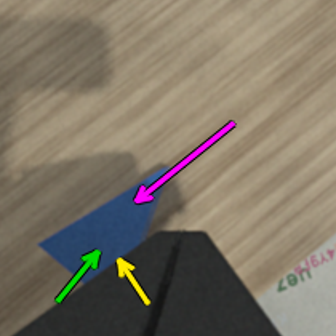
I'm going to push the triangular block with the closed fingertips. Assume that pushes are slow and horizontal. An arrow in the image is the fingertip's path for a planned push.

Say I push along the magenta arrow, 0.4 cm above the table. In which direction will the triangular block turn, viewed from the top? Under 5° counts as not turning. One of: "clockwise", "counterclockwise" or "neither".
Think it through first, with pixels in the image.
The push goes from (232, 124) to (137, 200).
In the image, it goes mostly left.
The center of mass is at (110, 237).
The push's line passes above the center of mass.
Pushing left, above the center of mass, turns it counterclockwise.
Answer: counterclockwise
